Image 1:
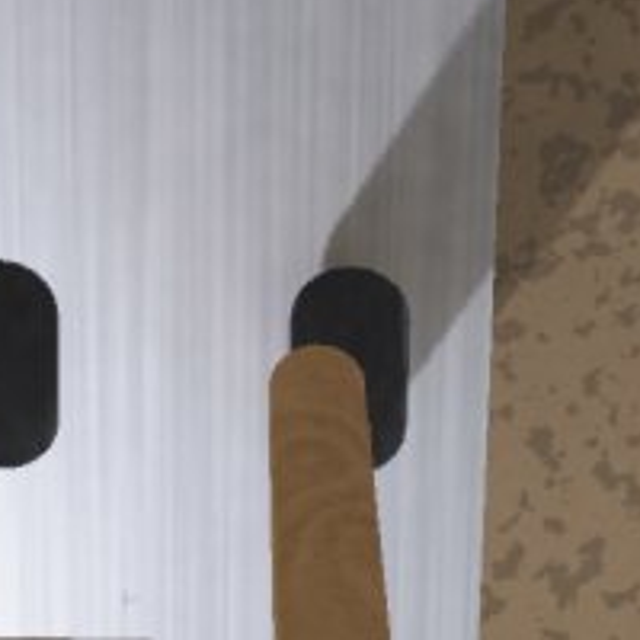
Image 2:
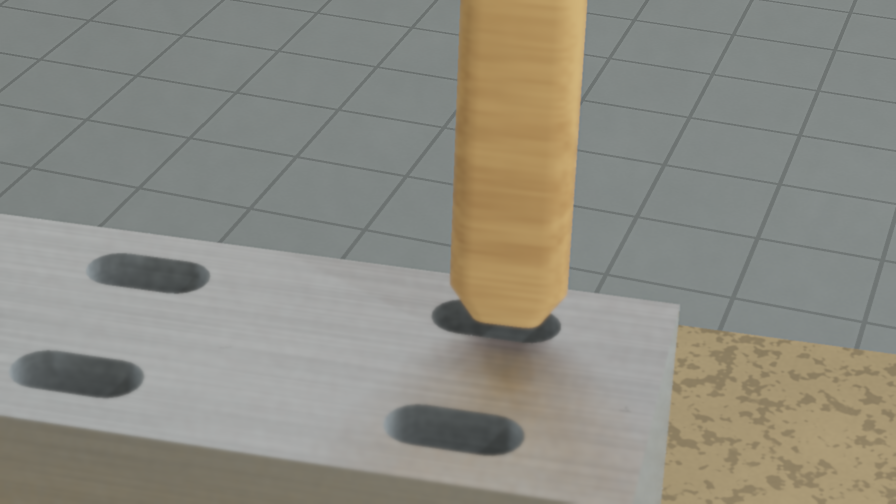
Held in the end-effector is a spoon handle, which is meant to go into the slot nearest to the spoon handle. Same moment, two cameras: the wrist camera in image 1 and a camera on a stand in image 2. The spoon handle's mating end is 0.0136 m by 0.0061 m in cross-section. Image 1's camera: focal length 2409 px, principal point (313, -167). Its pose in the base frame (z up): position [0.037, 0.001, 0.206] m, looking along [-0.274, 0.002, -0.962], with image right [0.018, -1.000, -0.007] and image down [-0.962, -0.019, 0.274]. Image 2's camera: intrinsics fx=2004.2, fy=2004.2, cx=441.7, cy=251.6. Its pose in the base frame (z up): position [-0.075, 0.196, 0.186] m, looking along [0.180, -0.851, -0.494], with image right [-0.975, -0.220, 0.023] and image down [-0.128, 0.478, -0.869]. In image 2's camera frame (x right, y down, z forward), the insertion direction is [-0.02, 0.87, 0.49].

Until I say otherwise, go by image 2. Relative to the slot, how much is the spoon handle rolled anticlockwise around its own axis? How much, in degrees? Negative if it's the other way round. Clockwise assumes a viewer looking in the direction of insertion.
1
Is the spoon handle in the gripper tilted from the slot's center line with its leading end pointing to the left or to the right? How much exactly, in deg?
0 degrees
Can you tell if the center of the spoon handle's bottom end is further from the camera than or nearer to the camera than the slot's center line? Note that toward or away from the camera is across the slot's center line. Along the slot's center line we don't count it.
Nearer
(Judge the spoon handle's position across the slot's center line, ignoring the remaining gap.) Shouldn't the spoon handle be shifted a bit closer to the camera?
No
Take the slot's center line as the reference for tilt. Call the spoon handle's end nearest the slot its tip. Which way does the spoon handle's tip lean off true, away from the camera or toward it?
Toward
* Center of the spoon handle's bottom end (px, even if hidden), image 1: (315, 409)
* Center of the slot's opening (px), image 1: (348, 372)
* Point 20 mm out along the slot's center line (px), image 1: (351, 541)
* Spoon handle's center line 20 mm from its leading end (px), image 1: (325, 585)
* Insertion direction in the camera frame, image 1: [0.01, -0.27, 0.96]
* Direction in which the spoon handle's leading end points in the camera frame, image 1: [-0.03, -0.27, 0.96]
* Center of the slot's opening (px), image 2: (496, 320)
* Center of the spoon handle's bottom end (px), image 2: (506, 317)
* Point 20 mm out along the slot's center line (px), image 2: (502, 168)
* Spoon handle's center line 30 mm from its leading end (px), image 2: (519, 76)
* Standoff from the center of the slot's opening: 2 mm
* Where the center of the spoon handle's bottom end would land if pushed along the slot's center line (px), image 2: (506, 332)
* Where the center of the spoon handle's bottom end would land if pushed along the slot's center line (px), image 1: (315, 394)
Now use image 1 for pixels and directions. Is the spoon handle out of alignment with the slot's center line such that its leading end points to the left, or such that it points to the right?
Left
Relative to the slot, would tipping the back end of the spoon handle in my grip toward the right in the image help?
No
